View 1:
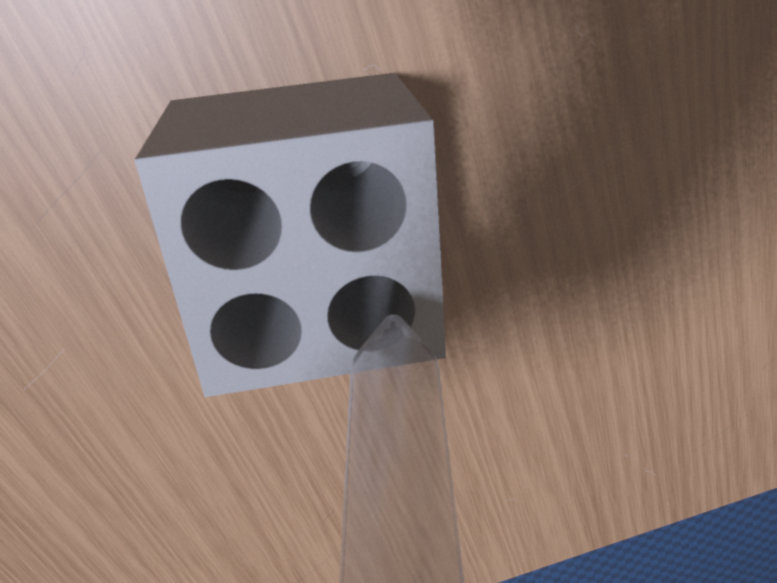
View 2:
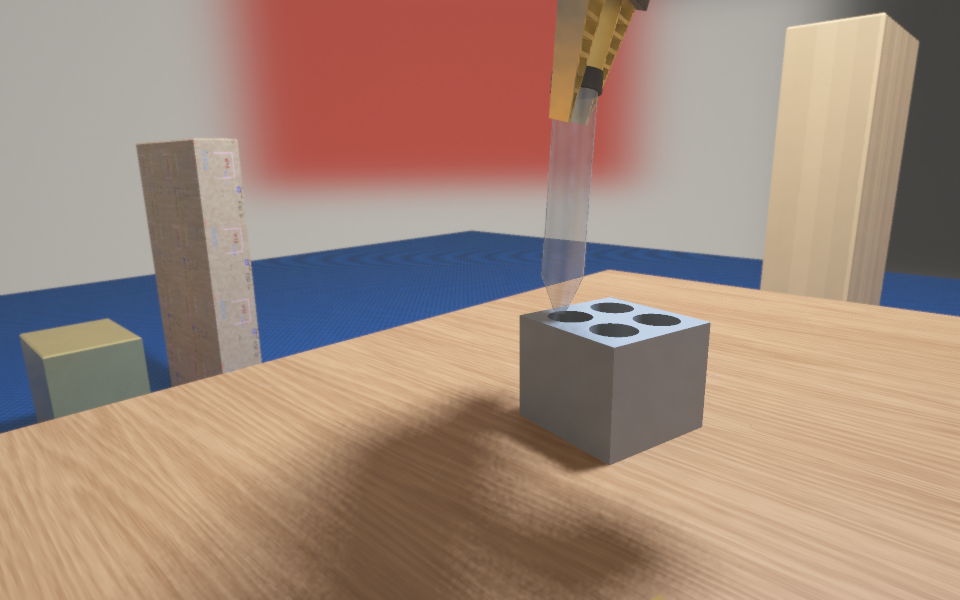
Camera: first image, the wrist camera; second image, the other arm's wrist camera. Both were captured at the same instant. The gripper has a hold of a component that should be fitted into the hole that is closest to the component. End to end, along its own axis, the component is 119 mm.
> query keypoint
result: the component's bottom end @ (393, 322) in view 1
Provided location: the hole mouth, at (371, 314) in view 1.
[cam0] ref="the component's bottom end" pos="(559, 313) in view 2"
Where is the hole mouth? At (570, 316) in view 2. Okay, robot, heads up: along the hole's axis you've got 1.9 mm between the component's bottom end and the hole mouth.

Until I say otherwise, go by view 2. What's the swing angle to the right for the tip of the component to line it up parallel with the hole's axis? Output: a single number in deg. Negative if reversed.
3
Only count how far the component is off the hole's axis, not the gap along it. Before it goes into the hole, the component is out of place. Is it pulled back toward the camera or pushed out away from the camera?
Pulled back
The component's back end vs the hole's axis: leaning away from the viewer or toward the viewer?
Away
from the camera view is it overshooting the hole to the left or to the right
to the left
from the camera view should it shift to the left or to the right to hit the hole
to the right
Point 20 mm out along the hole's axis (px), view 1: (382, 358)
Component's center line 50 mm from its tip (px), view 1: (398, 475)
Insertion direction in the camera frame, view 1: [-0.15, -0.49, 0.86]
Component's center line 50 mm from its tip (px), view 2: (566, 214)
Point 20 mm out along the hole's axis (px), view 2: (571, 278)
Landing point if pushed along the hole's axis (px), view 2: (559, 317)
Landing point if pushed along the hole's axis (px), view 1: (392, 318)
